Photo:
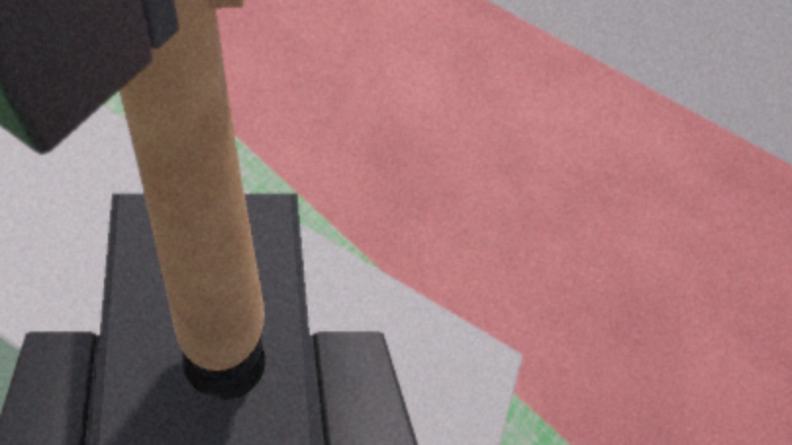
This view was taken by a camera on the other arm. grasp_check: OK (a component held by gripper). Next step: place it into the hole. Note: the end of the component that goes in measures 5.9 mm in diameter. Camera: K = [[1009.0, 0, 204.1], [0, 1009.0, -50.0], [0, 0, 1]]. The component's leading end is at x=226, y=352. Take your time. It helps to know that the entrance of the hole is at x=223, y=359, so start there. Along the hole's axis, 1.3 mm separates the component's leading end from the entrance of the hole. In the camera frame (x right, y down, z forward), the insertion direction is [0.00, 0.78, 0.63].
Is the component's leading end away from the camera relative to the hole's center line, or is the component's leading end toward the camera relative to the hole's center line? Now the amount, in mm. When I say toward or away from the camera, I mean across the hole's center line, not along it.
toward, 0.2 mm
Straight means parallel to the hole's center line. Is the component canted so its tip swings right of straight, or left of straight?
Right
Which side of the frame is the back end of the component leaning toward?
Left
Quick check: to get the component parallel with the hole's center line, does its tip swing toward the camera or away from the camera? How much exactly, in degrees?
toward, 3 degrees
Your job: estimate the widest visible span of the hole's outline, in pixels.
84 px
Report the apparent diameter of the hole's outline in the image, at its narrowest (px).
79 px
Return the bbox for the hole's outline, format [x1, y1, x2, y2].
[182, 321, 265, 399]
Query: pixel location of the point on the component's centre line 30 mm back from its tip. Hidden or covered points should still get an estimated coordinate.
x=179, y=113
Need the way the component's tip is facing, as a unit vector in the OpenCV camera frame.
[0.11, 0.74, 0.66]
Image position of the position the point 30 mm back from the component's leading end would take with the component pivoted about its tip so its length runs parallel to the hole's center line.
x=233, y=93
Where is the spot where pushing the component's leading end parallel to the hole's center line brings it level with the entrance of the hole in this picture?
x=226, y=360
